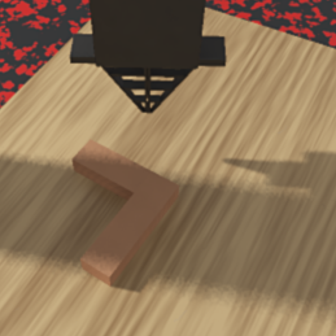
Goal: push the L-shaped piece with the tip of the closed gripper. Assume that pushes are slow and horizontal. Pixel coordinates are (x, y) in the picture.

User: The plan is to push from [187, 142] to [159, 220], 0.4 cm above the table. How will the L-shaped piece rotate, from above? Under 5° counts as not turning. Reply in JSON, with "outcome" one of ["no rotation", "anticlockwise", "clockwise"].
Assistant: {"outcome": "clockwise"}
